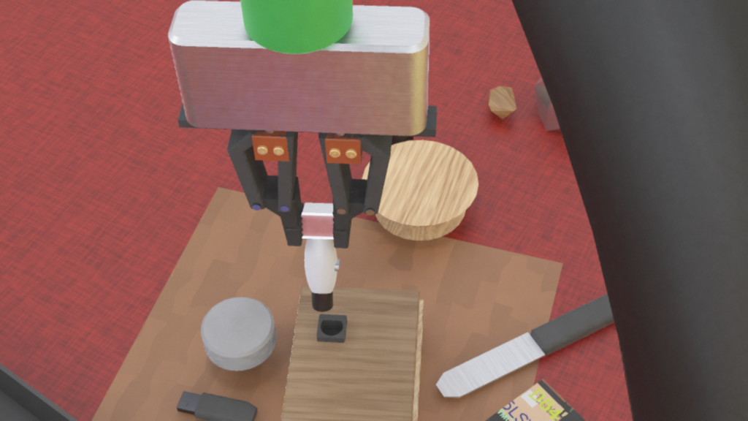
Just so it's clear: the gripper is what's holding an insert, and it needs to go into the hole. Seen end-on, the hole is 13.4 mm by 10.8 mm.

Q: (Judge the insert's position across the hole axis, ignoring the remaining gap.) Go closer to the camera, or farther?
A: Closer.
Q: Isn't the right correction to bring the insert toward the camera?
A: Yes
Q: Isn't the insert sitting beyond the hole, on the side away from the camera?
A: Yes
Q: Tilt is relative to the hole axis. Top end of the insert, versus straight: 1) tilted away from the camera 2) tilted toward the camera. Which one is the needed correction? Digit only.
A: 2
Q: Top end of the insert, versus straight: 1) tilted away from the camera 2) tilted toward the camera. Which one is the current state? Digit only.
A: 1
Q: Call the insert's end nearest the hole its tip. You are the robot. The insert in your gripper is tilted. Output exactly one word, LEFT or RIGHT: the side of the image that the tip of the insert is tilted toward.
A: LEFT
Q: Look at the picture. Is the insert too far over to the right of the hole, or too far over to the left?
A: left
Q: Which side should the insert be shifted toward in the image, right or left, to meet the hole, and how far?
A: Right, 4.1 mm
